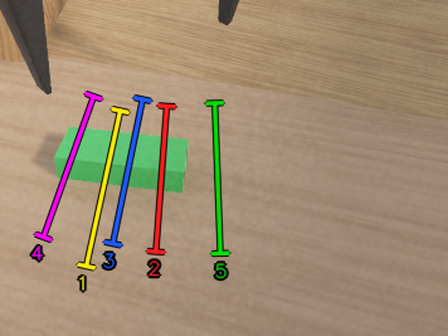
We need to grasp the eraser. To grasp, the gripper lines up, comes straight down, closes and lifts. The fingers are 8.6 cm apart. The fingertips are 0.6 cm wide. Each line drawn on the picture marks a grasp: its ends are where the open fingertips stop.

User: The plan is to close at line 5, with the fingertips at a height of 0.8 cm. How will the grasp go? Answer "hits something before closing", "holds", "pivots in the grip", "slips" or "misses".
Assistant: misses
